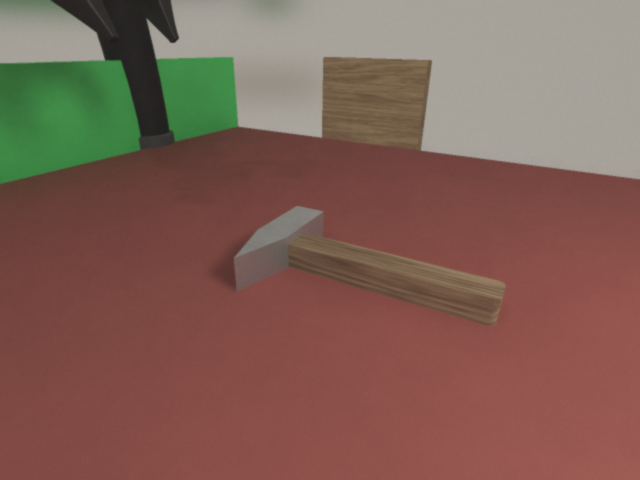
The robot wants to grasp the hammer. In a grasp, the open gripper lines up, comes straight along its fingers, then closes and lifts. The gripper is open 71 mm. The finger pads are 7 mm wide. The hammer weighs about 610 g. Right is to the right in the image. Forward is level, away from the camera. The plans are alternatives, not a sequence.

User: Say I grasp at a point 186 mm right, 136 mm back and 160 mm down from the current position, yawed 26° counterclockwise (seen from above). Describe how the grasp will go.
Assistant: A finger hits the hammer on the way in.

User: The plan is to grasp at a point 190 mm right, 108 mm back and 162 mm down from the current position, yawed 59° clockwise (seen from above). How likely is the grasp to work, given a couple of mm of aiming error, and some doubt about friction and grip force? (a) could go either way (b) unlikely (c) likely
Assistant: b
